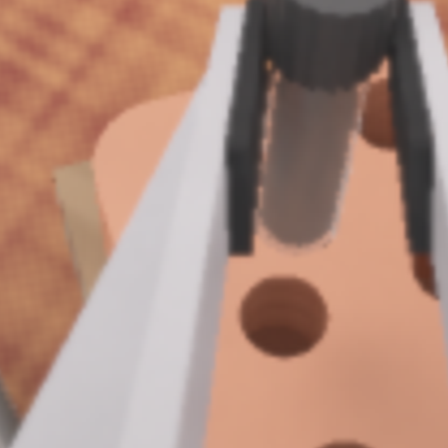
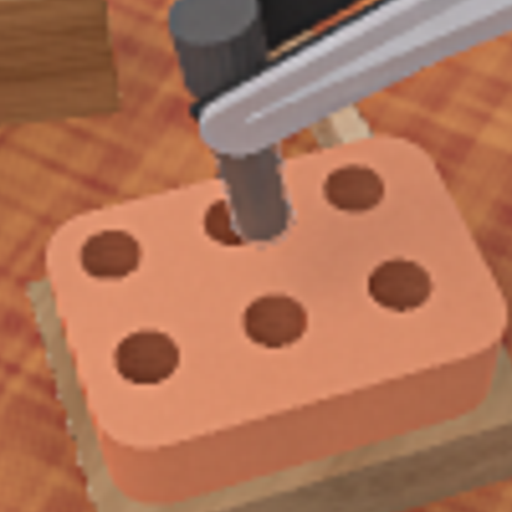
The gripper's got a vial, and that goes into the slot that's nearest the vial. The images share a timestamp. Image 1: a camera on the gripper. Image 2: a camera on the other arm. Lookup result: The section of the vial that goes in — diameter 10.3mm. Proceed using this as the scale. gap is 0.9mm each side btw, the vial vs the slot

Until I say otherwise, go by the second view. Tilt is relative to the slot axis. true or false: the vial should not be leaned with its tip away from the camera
false
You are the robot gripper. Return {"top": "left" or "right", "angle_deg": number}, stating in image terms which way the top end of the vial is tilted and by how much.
{"top": "left", "angle_deg": 8}
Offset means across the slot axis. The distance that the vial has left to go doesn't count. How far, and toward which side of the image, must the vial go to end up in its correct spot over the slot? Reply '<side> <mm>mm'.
right 1mm
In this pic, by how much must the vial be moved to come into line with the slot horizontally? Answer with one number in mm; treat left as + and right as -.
-1 mm
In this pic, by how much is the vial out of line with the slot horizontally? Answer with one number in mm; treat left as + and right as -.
+1 mm
